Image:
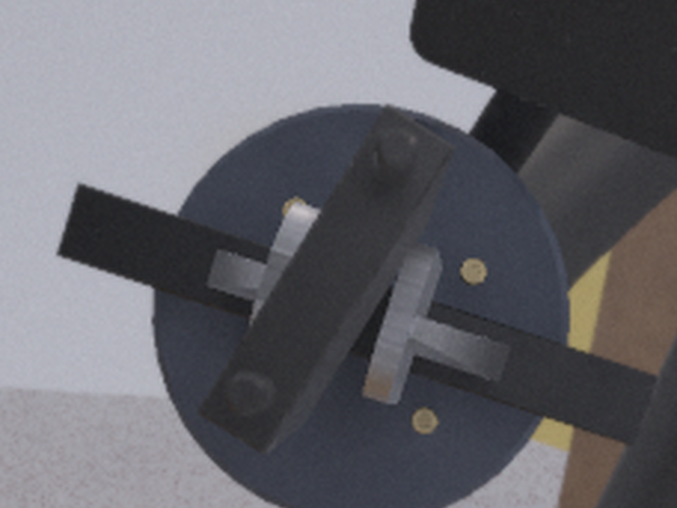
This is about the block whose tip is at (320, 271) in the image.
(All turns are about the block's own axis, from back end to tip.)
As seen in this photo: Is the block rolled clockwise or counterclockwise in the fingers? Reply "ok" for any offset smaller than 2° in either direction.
Clockwise
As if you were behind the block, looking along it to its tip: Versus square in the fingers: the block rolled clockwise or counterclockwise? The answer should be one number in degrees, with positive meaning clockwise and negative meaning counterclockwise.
-14
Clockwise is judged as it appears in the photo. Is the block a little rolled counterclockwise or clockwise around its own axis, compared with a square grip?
Clockwise
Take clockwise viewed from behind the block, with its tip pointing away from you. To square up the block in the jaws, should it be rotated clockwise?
Yes
